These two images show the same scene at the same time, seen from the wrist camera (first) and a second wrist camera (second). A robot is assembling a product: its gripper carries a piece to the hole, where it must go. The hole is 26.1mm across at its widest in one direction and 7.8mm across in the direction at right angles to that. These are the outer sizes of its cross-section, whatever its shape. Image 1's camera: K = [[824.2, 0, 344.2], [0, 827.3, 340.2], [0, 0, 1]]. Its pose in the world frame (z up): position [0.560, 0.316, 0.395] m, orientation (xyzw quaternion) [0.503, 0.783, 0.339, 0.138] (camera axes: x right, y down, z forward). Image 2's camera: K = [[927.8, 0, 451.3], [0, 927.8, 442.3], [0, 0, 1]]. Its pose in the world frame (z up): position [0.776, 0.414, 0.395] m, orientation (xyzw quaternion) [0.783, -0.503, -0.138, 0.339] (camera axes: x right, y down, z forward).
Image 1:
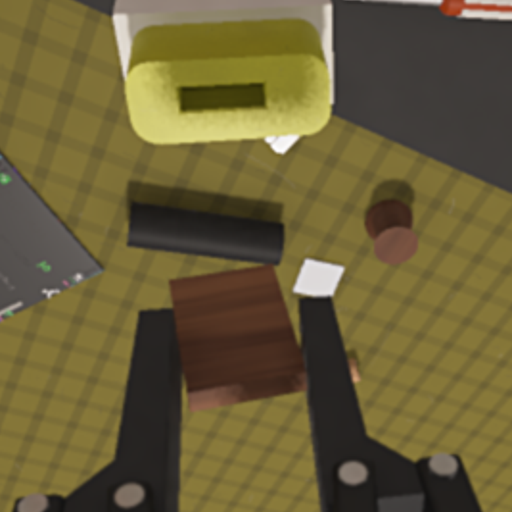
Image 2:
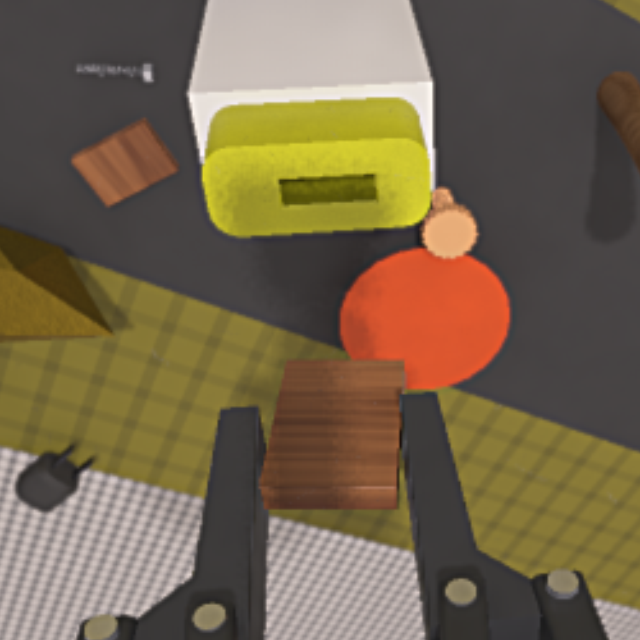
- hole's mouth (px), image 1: (222, 97)
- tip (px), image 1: (222, 281)
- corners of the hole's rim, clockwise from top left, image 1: (177, 88), (264, 83), (266, 107), (180, 112)
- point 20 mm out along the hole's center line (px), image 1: (223, 129)
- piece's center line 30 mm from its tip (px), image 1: (243, 369)
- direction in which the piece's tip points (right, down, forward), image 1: [-0.25, -0.65, 0.72]
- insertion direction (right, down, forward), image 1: [-0.12, -0.67, 0.73]
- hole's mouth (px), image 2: (328, 191)
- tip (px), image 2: (346, 370)
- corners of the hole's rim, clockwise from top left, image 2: (279, 180), (375, 175), (376, 201), (282, 206)
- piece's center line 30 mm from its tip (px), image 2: (332, 472)
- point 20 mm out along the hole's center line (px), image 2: (330, 227)
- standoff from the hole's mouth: 85.6 mm
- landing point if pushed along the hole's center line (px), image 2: (333, 178)
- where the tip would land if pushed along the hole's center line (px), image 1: (217, 109)

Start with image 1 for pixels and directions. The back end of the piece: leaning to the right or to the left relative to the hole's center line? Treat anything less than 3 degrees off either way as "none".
right

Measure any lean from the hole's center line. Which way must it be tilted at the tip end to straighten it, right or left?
right

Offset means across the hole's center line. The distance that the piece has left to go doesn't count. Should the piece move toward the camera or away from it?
toward

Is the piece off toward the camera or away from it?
away

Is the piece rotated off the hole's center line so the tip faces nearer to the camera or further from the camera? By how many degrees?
further, 0.6 degrees

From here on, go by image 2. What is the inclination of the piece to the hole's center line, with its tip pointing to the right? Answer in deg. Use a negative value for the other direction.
7.3
